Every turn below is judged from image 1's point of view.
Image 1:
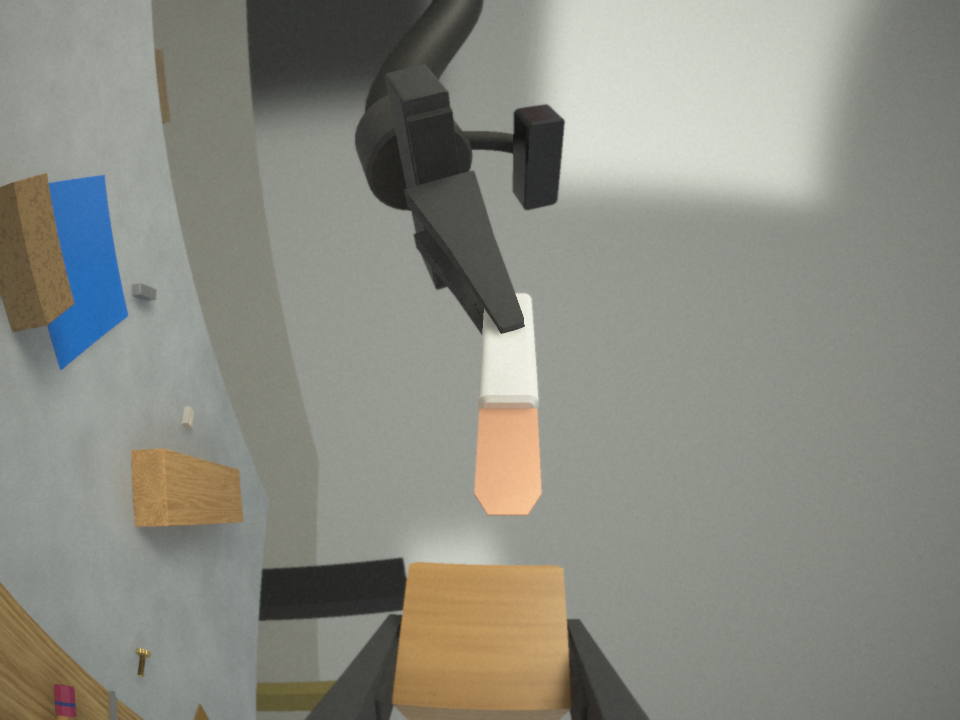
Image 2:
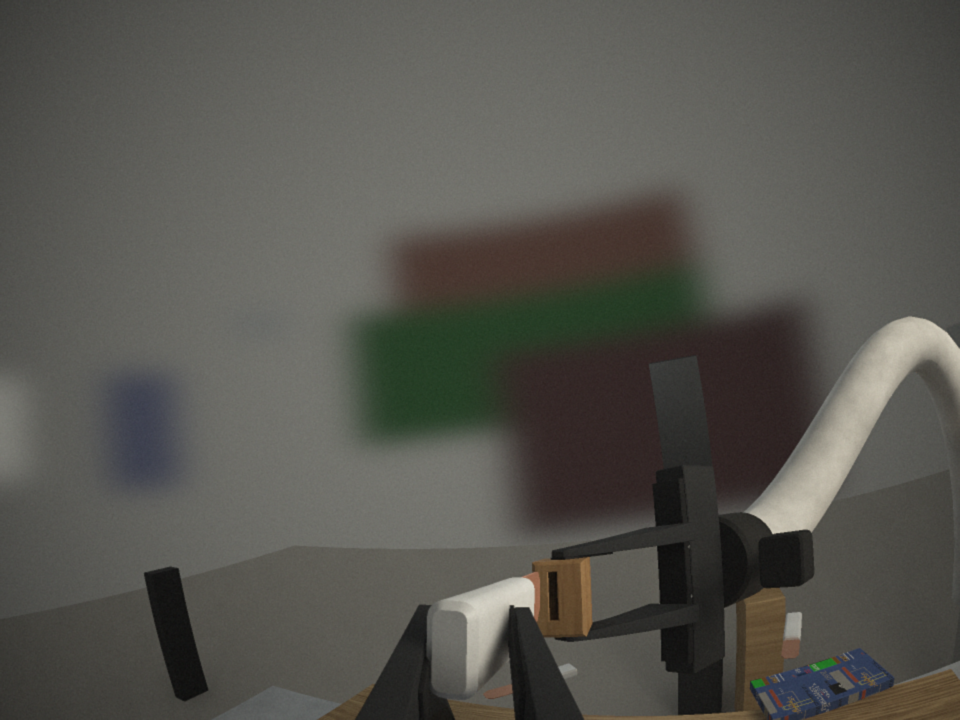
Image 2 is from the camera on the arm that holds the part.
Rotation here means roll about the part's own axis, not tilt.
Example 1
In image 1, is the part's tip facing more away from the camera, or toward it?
toward
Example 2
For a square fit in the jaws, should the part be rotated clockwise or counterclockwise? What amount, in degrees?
0 degrees
